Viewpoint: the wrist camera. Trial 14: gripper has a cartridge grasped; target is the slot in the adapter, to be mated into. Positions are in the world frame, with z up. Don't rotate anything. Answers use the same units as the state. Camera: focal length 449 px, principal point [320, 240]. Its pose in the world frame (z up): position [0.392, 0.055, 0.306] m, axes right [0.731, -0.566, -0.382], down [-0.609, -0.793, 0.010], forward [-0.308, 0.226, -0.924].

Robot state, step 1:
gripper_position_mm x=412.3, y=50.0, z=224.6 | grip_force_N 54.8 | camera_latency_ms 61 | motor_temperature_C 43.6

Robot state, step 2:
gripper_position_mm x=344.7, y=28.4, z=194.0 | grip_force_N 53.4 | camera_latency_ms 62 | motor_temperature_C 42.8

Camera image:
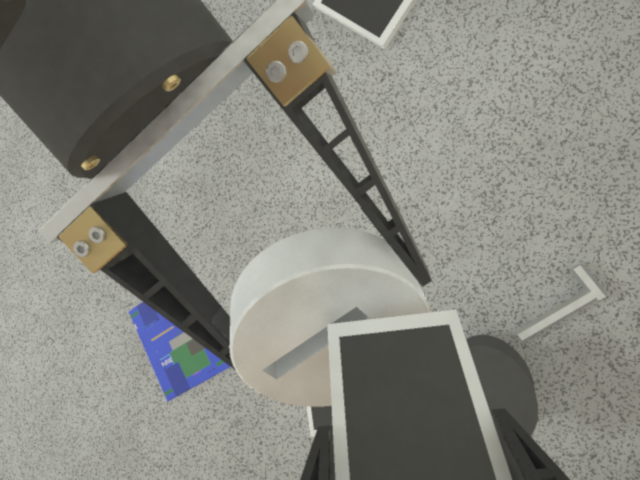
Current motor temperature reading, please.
42.8 C

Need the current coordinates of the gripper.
x=344.7, y=28.4, z=194.0
